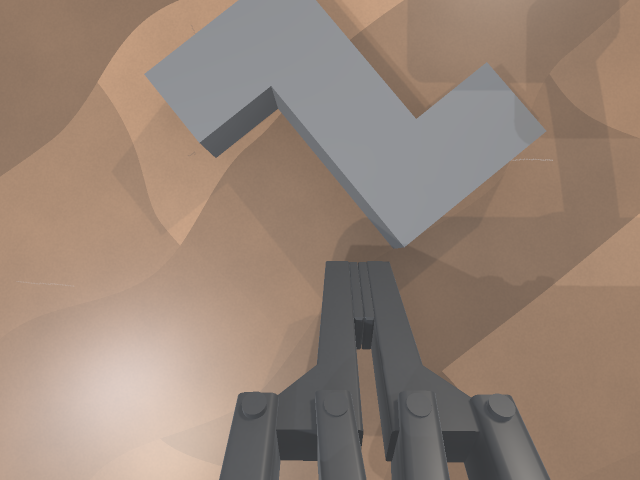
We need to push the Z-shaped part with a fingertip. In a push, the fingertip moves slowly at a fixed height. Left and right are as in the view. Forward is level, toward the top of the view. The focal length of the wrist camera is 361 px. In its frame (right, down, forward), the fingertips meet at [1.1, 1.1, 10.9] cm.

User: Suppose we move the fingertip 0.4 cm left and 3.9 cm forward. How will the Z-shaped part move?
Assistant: It slides, and turns counterclockwise by about 20° (seen from above).

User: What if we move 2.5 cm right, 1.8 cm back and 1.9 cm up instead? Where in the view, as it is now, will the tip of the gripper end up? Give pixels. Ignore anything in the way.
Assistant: [464, 356]

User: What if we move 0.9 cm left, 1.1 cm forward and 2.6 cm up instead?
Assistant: [329, 233]

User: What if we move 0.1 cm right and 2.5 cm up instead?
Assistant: [371, 282]

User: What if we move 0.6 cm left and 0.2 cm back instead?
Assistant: [337, 284]
